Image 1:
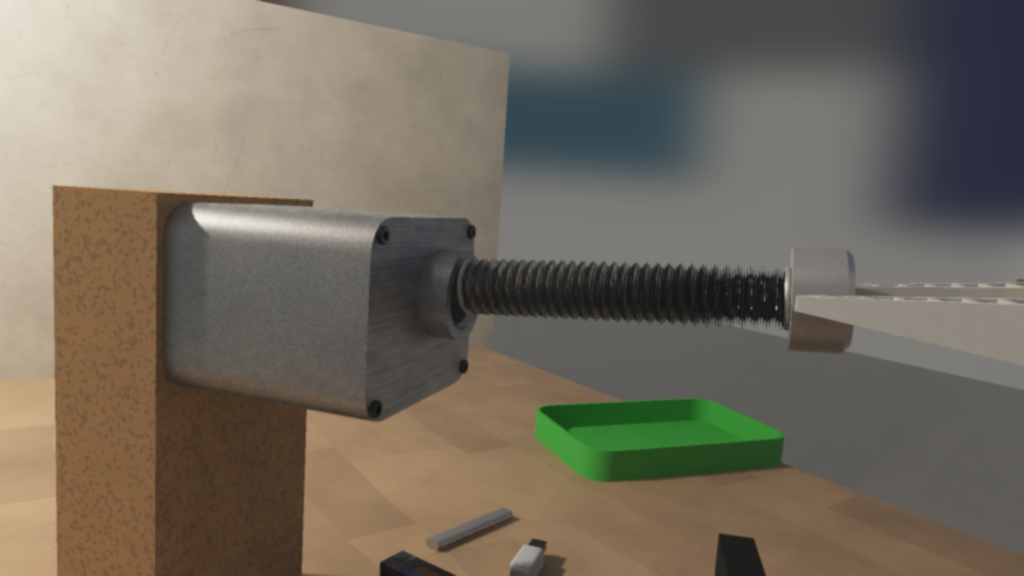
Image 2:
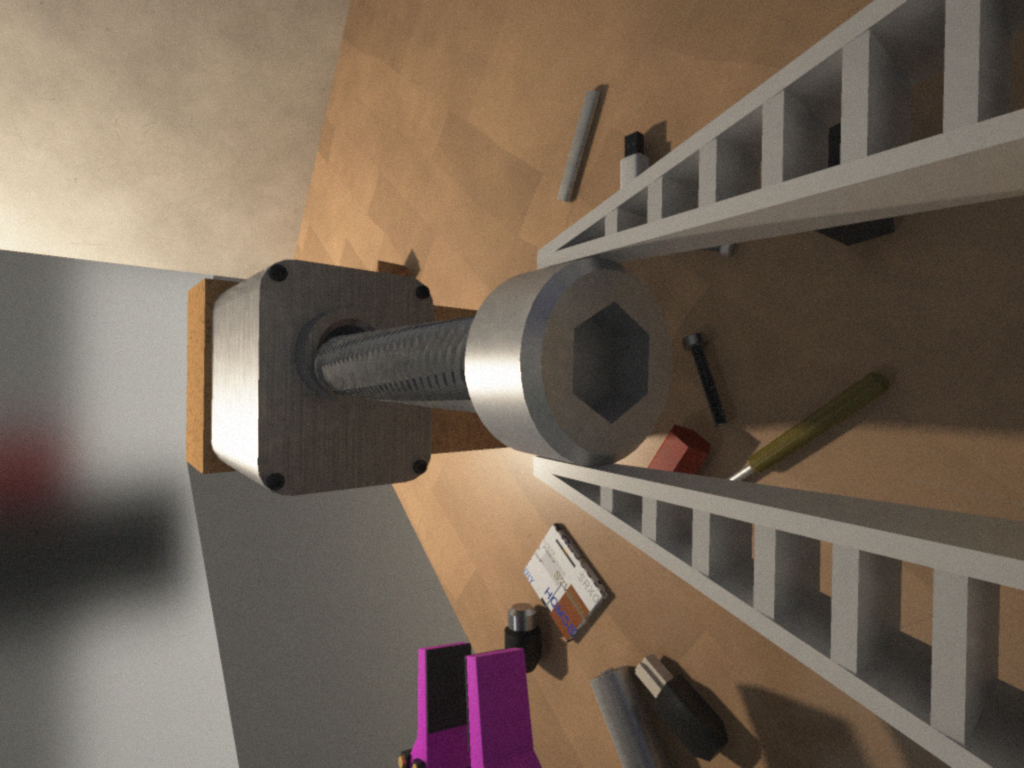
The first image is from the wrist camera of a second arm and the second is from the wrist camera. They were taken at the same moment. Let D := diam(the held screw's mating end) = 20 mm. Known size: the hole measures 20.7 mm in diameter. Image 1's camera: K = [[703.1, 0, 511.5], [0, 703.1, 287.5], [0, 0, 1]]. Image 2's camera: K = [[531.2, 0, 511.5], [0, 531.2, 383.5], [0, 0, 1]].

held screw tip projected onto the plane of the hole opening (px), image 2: (340, 365)
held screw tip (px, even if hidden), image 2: (343, 365)
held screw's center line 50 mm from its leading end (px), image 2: (407, 365)

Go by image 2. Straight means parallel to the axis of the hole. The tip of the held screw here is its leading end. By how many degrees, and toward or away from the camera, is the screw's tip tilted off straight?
4 degrees, away from the camera.
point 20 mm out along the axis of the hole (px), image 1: (517, 302)
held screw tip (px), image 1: (467, 286)
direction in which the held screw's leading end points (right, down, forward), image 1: [-0.94, -0.04, 0.34]

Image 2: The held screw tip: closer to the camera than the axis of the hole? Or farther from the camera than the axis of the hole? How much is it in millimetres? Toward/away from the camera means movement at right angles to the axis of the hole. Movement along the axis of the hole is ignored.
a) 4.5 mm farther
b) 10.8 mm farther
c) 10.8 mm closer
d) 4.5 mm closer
d

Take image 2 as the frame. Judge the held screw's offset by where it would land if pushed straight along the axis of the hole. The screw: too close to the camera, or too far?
Too close
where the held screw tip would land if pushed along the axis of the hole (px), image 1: (461, 285)
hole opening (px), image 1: (464, 296)
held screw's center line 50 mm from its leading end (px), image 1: (608, 291)

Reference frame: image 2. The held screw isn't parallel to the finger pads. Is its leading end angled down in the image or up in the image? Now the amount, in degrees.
up, 1°

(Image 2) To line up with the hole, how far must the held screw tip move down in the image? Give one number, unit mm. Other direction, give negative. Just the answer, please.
-3.5
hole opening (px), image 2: (353, 354)

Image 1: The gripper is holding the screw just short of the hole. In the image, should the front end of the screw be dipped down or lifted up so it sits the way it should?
up

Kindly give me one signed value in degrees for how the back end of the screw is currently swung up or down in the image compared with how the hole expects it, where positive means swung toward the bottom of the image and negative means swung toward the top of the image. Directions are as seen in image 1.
-4°
